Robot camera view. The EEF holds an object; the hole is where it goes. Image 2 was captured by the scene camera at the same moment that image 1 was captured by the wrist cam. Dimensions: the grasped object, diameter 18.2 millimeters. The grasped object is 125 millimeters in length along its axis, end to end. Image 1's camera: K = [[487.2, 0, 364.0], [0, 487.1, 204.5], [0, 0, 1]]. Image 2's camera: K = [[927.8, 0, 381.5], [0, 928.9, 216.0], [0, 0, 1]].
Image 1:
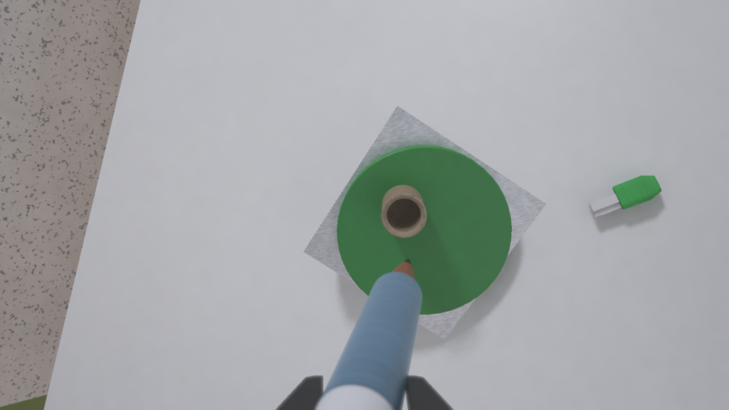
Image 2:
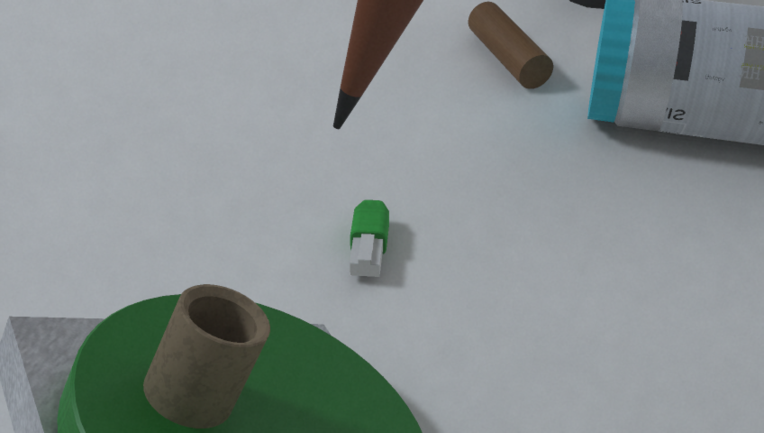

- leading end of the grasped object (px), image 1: x=408, y=260
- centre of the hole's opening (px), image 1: x=404, y=215
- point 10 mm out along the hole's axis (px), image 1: x=404, y=220
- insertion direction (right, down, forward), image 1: [0.05, -0.21, 0.98]
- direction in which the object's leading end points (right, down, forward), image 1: [0.18, -0.20, 0.96]
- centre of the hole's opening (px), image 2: x=225, y=313
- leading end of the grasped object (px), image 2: x=336, y=127
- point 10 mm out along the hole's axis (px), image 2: x=239, y=284
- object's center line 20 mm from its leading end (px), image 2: x=366, y=53
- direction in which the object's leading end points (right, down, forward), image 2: [-0.36, 0.77, 0.52]
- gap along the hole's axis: 61 mm
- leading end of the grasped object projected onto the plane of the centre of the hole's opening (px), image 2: x=242, y=325
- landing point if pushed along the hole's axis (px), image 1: x=404, y=226
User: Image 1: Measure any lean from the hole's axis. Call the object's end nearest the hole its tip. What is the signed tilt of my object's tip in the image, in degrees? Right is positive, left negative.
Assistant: 8°
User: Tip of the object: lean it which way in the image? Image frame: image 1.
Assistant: Left
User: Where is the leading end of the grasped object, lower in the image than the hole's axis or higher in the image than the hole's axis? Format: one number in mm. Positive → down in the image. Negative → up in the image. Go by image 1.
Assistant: 6
